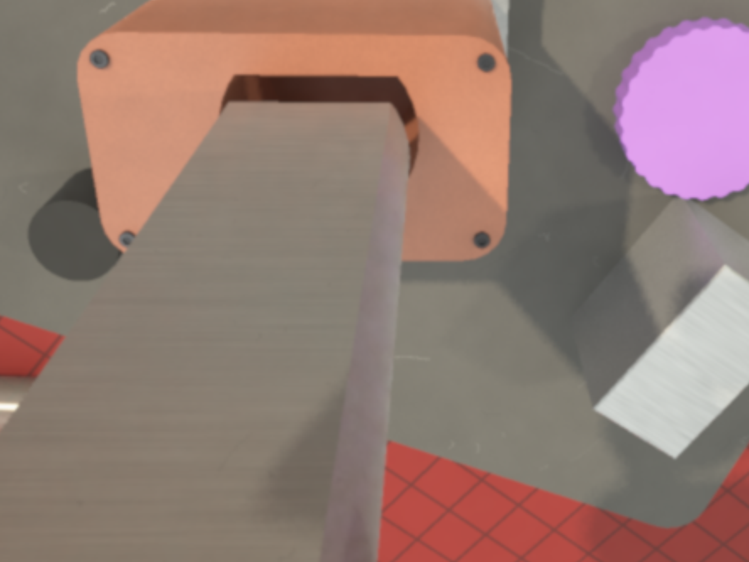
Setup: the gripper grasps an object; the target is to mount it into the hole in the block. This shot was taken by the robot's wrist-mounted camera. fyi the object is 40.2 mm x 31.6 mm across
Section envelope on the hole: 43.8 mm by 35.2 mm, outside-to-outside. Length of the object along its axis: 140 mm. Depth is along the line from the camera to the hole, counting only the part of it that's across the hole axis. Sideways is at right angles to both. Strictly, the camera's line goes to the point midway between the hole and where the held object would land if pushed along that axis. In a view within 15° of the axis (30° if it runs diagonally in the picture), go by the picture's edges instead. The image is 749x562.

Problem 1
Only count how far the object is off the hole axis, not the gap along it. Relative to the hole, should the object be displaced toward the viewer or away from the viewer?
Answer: Toward the viewer
